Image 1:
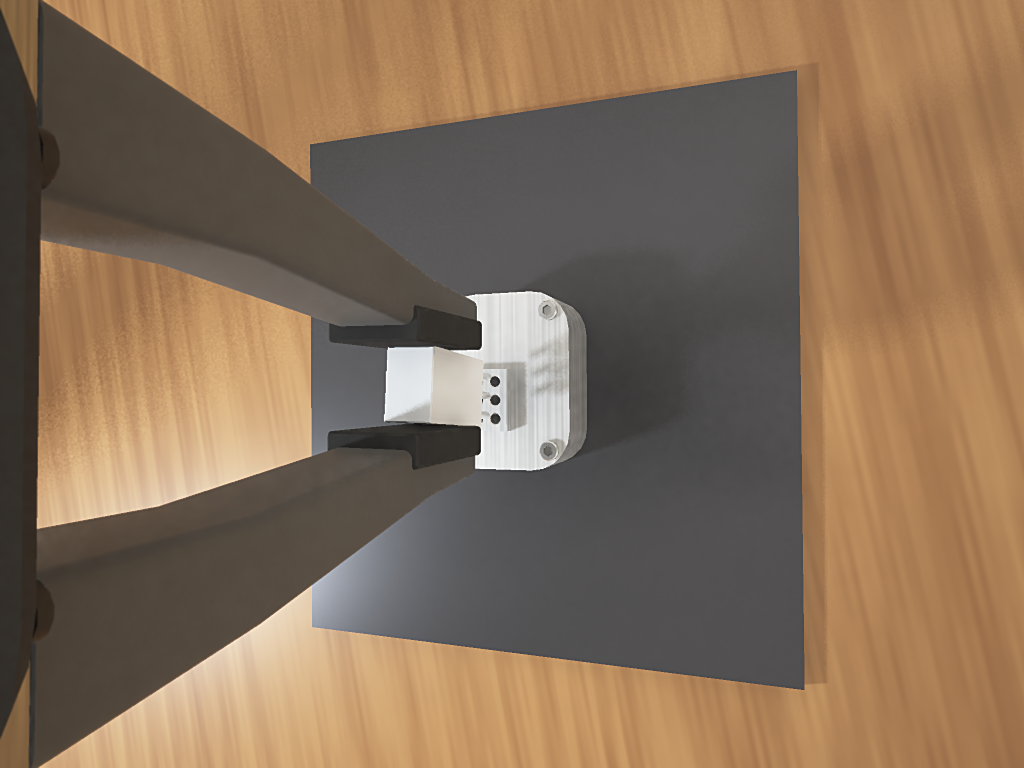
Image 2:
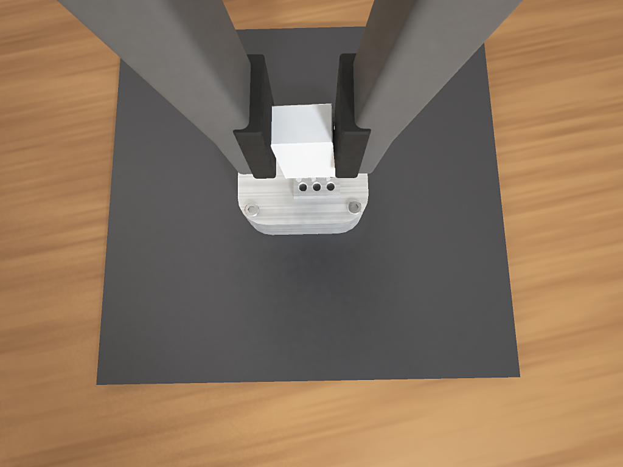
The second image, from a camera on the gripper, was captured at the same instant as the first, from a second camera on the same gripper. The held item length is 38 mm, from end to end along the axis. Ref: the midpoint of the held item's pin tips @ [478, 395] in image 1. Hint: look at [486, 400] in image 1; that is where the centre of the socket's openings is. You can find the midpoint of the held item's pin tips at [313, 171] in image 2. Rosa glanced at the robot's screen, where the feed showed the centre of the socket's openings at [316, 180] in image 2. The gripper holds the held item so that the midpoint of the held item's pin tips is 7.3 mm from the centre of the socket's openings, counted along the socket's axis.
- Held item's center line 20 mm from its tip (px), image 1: [445, 390]
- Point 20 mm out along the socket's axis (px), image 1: [455, 401]
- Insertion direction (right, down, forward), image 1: [0.34, 0.01, 0.94]
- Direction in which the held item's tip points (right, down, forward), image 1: [0.34, 0.08, 0.94]
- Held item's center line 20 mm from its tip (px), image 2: [307, 150]
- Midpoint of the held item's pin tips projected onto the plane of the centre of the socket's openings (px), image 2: [313, 178]
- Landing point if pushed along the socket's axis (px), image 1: [488, 395]
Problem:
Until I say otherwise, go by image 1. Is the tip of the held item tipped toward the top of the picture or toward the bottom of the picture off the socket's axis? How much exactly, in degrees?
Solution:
4.1° down
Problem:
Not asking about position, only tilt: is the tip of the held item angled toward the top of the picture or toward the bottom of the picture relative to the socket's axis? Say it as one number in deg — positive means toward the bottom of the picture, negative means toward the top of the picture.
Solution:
4.1
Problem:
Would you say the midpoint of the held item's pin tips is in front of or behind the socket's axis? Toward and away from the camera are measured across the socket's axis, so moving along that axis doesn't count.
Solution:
In front
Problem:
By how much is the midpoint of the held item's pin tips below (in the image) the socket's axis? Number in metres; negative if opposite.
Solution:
-0.001
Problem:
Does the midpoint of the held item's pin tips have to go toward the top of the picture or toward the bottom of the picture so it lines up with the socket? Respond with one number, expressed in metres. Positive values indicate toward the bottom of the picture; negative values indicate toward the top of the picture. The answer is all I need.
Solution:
0.001
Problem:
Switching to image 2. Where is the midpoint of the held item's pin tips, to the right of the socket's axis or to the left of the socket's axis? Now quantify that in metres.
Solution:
0.001 m left
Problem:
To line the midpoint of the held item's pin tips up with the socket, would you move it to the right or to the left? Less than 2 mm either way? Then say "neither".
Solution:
neither
